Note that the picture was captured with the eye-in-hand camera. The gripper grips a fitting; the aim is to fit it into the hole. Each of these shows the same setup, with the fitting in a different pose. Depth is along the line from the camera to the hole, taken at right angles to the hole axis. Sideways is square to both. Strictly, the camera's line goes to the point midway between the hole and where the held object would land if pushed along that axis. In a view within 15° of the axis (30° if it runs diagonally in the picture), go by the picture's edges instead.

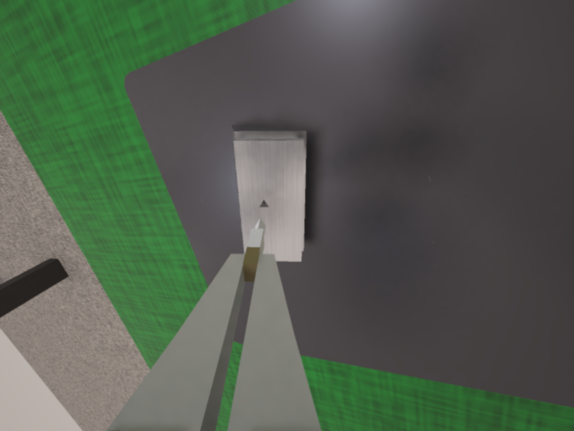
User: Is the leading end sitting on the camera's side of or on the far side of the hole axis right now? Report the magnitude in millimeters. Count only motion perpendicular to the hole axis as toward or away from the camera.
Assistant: 0.0 mm

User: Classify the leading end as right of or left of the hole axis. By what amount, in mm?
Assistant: 0.0 mm
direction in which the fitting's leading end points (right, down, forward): [0.01, -0.47, 0.88]

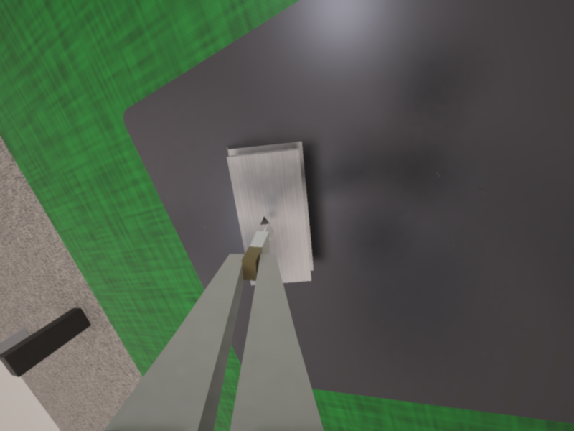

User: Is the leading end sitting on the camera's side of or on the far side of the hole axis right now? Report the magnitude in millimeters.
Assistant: 1.3 mm to the camera's side

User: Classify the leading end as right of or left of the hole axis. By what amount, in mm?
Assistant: 3.3 mm right
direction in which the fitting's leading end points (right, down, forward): [0.14, -0.38, 0.91]

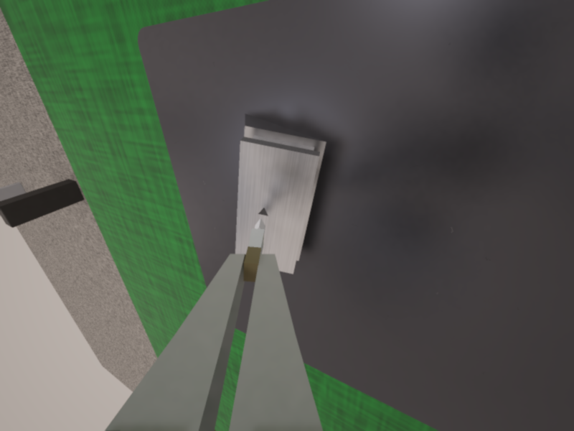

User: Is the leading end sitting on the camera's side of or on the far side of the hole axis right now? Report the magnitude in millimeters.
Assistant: 2.3 mm to the far side
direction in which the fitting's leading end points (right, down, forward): [0.01, -0.47, 0.88]

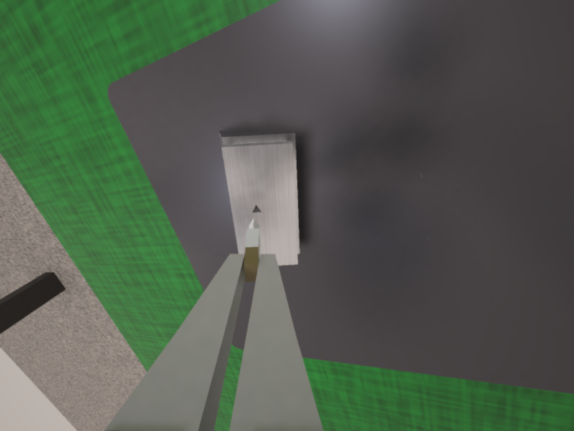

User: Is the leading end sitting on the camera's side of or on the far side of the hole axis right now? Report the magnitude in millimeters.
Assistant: 2.1 mm to the camera's side

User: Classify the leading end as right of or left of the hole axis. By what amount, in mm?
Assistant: 0.3 mm left
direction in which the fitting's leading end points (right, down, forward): [-0.08, -0.47, 0.88]

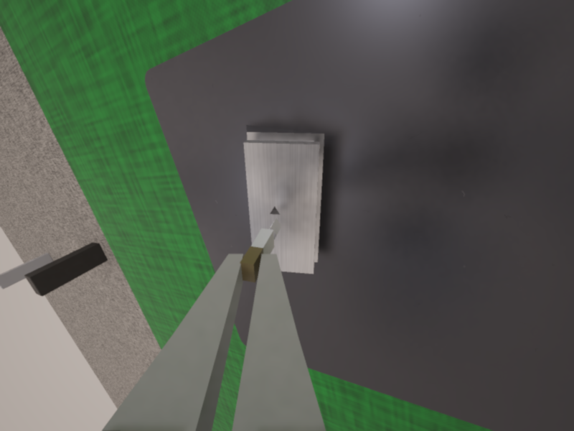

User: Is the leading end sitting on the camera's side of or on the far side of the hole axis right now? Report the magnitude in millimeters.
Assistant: 0.2 mm to the far side

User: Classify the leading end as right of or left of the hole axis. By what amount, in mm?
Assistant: 3.3 mm right
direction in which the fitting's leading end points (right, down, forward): [0.26, -0.47, 0.85]
